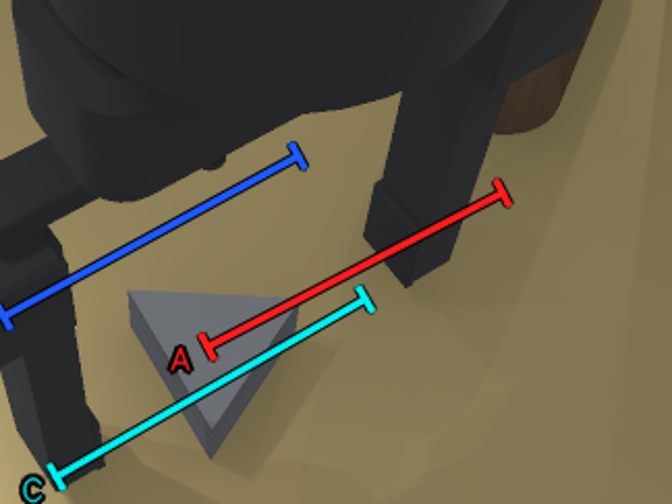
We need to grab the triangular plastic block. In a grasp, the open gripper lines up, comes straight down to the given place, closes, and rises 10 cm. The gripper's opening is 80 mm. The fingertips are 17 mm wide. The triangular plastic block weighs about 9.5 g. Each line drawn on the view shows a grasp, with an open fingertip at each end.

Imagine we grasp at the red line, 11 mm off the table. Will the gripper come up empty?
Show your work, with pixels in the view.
Open fingertips: (207, 346) and (502, 192)
Way in: a finger hits the triangular plastic block at (219, 366).
Answer: Yes.
